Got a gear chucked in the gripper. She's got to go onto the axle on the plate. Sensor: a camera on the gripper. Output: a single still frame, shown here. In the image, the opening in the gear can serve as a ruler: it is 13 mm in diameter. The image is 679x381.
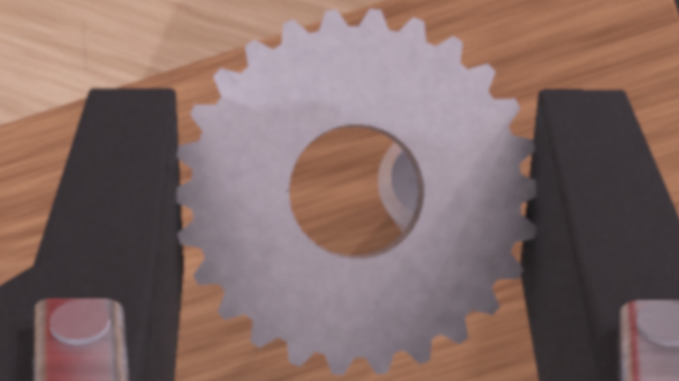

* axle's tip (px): (430, 176)
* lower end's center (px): (353, 191)
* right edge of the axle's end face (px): (470, 174)
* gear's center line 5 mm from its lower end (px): (355, 191)
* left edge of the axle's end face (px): (390, 178)
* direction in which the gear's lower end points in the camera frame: [0.00, 0.01, 1.00]
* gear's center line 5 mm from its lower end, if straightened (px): (345, 181)
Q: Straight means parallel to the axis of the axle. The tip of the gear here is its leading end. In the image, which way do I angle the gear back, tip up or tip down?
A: Tip down
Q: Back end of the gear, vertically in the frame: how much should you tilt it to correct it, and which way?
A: 11.9°, up
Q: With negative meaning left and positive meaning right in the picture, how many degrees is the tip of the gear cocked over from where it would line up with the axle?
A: -10.5°
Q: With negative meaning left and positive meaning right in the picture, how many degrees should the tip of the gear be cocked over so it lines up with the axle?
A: 10.5°
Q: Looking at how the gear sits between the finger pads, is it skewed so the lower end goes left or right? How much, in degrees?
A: 0.0°
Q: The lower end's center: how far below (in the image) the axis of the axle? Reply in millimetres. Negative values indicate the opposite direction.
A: 2.3
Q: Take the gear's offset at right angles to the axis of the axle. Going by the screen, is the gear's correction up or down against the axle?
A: The correction is up on the screen.
